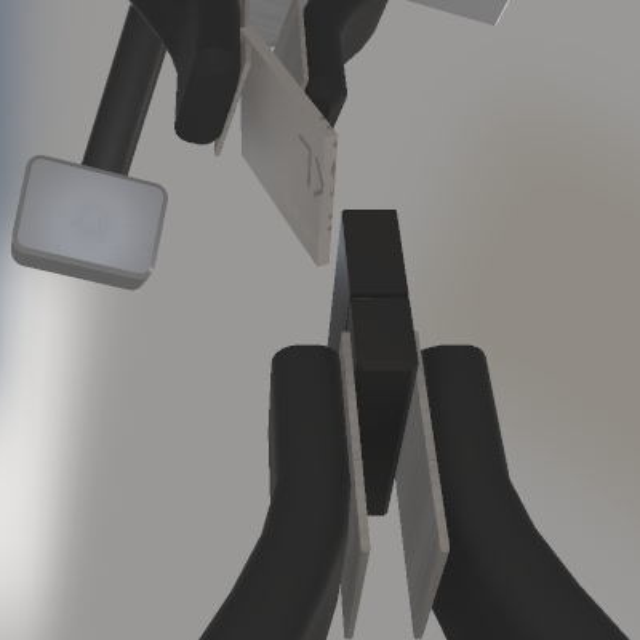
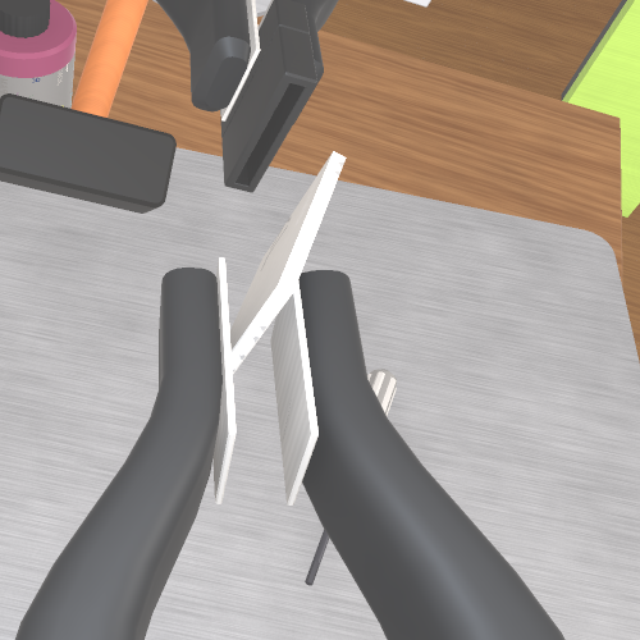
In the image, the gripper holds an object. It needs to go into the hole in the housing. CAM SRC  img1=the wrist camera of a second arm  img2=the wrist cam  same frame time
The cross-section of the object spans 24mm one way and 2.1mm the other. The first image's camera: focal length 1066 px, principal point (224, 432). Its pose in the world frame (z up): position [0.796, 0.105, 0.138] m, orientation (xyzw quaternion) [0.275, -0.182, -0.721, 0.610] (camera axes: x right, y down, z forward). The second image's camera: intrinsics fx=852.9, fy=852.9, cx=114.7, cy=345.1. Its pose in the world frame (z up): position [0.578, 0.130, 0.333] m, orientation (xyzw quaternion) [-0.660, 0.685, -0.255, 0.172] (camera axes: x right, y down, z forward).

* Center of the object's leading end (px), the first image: (327, 205)
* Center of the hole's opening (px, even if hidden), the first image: (357, 295)
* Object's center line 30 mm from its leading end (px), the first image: (250, 99)
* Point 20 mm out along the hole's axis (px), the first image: (346, 189)
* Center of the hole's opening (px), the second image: (268, 138)
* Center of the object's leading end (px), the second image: (301, 210)
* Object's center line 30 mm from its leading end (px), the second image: (248, 336)
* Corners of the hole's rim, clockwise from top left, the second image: (290, 83), (305, 87), (248, 186), (235, 183)
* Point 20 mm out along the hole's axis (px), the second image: (276, 215)
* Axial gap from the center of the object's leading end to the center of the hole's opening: 29 mm
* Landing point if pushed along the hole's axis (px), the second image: (286, 91)
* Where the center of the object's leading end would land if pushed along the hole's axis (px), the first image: (340, 352)
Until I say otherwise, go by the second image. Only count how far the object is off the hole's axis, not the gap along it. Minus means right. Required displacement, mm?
4 mm
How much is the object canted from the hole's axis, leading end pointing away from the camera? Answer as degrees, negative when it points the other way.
13
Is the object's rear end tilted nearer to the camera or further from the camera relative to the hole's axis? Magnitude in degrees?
Nearer, 13°
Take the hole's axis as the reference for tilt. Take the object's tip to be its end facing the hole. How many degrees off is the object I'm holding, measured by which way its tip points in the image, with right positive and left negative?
18°
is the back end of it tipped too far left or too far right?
left
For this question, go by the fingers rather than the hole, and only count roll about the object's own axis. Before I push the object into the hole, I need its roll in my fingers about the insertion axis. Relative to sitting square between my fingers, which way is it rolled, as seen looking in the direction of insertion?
Clockwise
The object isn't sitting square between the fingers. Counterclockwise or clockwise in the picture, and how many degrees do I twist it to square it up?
Counterclockwise, 19°
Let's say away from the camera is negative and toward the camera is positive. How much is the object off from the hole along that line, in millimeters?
+10 mm
